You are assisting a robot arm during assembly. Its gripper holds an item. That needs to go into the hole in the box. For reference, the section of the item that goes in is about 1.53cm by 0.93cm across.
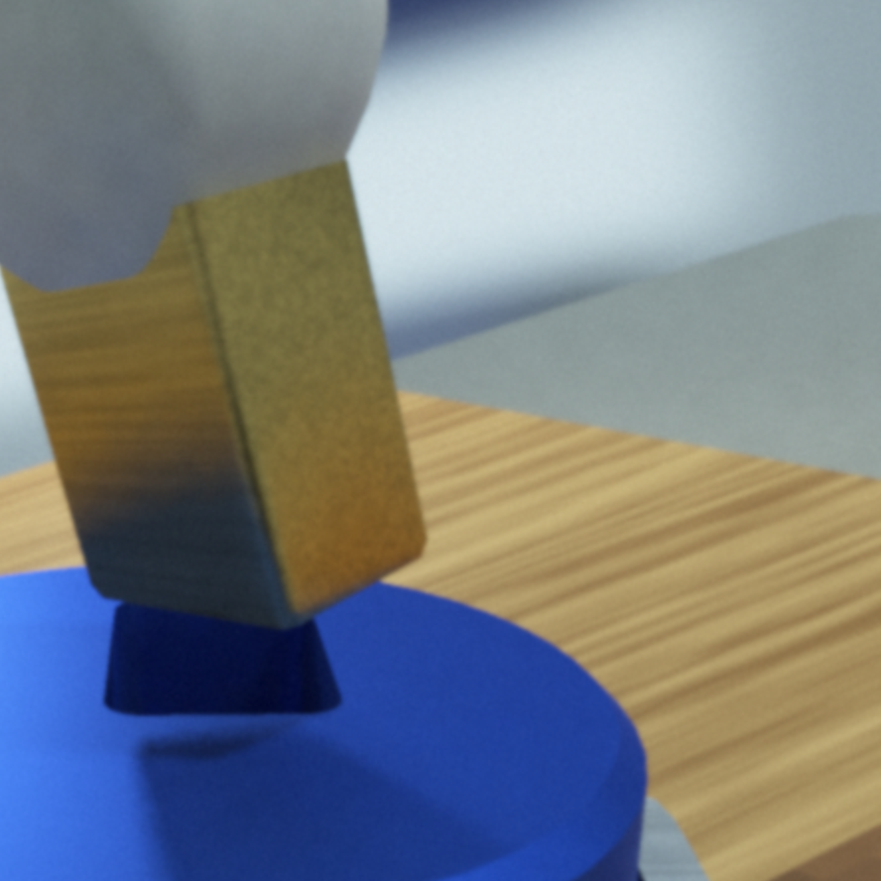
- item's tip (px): [253, 576]
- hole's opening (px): [217, 649]
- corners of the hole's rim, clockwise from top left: [115, 599], [307, 597], [347, 713], [101, 716]
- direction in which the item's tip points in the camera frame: [0.25, 0.93, 0.27]
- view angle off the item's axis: 73°
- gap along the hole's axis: 5.8 mm
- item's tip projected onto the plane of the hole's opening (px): [252, 689]
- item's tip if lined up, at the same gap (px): [217, 545]
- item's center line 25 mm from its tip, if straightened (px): [260, 9]
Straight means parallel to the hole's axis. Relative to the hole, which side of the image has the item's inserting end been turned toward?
Right
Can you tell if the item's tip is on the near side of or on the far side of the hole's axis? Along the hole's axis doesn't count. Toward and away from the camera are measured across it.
near side
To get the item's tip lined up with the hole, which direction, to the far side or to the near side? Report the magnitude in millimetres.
far side, 5.5 mm
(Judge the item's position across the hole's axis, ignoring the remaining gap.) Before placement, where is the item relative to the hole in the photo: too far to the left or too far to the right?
It's too far to the right.
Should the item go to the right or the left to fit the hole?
It should go to the left.
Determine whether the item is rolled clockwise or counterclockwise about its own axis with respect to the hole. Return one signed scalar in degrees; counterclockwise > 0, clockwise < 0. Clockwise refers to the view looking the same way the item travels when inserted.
38
